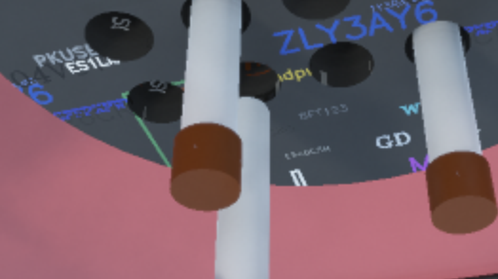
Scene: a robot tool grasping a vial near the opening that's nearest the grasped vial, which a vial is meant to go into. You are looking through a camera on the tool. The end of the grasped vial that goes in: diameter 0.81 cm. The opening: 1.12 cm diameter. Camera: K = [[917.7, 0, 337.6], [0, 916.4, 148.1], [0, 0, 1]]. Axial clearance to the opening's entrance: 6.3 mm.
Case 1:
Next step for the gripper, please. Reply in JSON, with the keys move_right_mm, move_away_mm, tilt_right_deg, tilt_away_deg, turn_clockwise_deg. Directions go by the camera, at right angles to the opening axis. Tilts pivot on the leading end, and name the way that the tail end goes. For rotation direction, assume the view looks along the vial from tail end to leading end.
{"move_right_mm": 0.3, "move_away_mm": 0.0, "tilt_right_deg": 0, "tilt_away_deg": 0, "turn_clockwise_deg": 0}
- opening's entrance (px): (248, 84)
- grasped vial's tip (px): (246, 111)
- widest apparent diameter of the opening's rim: 64 px
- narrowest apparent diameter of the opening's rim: 44 px
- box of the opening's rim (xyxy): [216, 61, 280, 105]
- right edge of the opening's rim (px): (280, 85)
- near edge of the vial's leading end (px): (246, 96)
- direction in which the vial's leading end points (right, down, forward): [-0.04, -0.78, 0.63]
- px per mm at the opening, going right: 5.8
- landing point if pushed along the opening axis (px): (247, 84)
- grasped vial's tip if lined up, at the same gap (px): (248, 111)
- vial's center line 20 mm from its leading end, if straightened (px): (243, 207)
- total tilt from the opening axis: 0°
